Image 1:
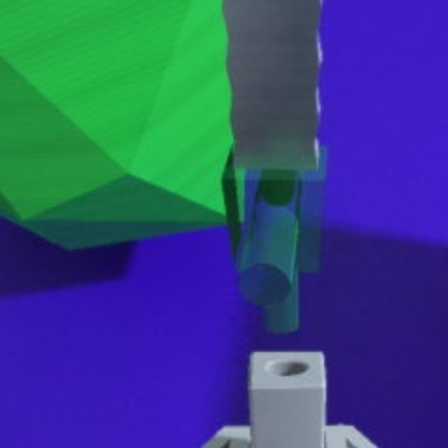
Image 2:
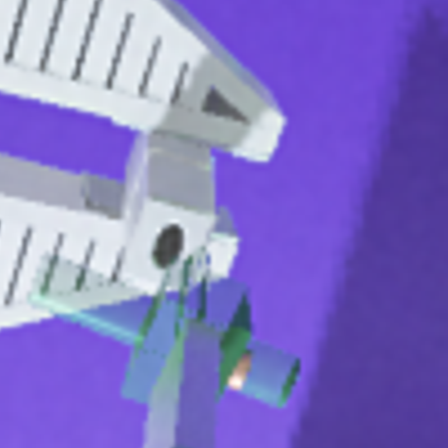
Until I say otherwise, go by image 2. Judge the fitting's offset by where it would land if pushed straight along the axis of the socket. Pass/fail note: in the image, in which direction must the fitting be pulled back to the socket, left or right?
Left
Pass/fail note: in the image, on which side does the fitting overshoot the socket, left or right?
Right
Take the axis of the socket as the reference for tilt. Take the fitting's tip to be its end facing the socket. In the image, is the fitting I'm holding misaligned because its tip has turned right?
Yes
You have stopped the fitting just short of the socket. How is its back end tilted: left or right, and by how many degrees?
Left, 4°
